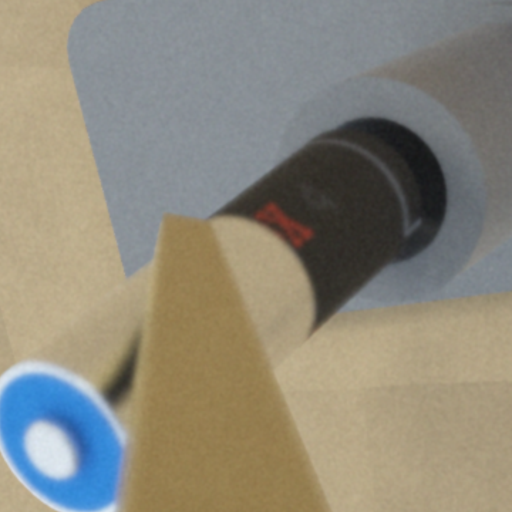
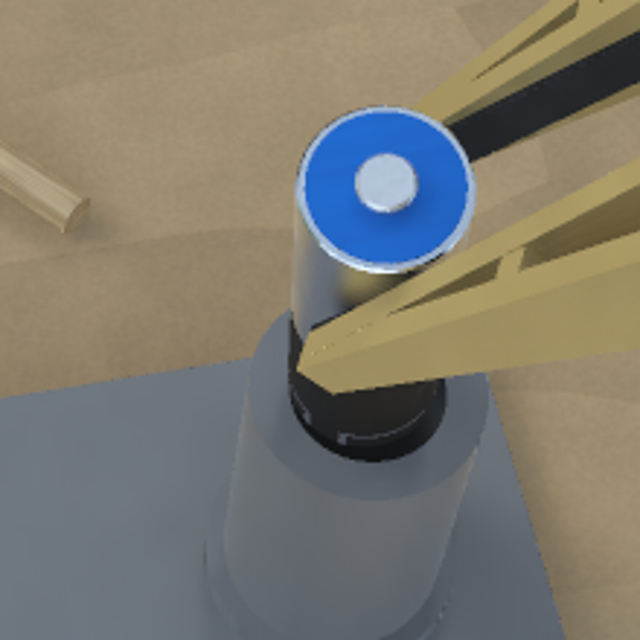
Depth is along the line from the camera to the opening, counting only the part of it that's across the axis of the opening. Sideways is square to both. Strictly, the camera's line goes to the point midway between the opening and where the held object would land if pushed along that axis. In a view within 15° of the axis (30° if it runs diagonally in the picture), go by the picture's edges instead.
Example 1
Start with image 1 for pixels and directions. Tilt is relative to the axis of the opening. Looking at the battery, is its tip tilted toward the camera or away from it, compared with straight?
toward
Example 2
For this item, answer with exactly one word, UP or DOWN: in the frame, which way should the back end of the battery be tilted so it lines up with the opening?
UP
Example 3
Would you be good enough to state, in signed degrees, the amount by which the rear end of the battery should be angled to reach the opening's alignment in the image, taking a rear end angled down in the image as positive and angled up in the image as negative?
-7°
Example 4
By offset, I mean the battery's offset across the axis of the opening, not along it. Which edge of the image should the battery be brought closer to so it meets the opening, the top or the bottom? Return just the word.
bottom
